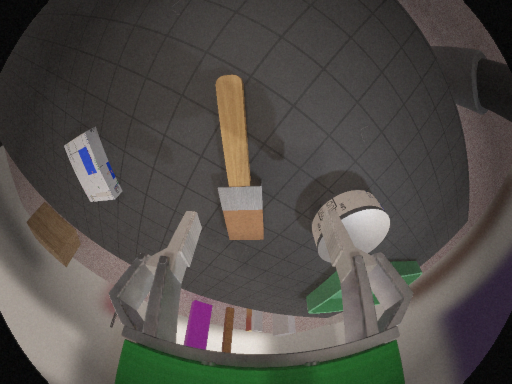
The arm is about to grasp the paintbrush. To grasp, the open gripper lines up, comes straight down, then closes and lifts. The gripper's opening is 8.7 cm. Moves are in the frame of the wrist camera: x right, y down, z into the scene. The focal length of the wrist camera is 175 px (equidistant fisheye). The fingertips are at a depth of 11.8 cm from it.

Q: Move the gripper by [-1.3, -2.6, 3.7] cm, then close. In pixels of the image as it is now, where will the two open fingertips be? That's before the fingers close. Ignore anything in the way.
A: [198, 185] and [293, 185]

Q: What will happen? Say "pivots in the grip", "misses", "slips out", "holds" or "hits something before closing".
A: holds

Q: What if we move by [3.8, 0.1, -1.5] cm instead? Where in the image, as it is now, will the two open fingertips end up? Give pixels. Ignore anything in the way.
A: [252, 226] and [376, 220]

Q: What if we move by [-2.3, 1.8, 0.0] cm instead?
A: [172, 242] and [290, 245]

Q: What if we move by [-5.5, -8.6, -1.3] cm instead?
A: [136, 108] and [243, 91]
